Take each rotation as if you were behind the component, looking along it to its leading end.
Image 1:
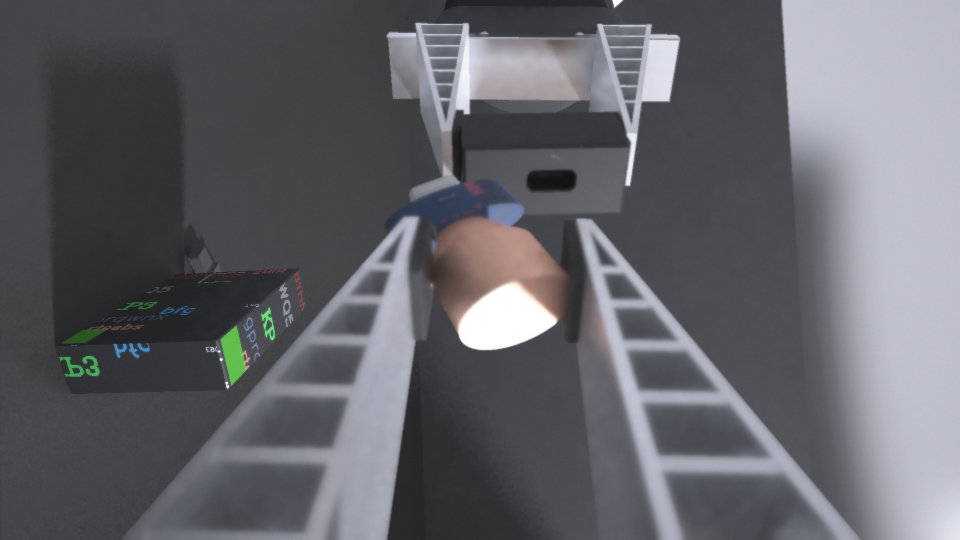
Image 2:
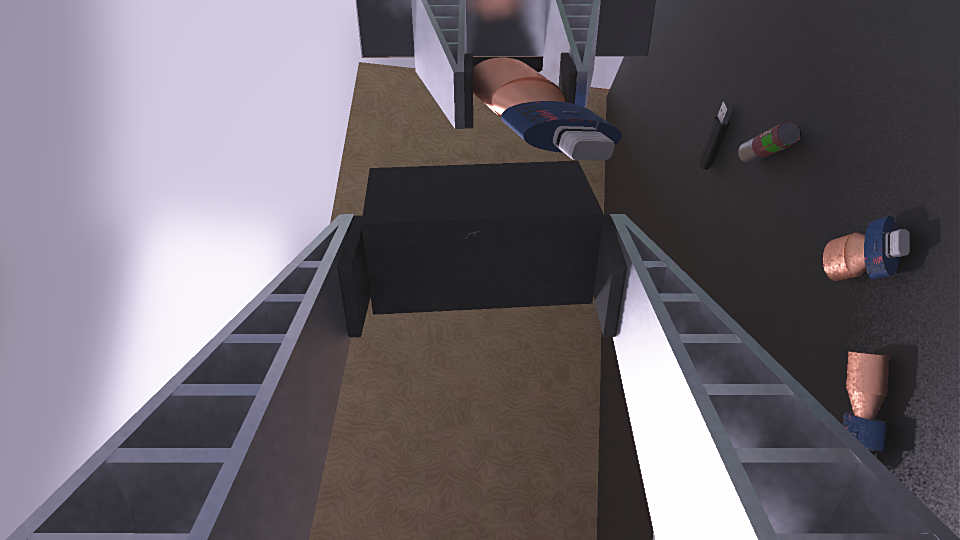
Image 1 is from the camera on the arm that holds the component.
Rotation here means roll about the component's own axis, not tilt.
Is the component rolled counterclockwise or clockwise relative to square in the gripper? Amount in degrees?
Counterclockwise, 11°
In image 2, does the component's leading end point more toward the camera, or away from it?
Toward
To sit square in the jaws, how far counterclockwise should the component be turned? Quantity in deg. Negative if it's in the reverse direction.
-11
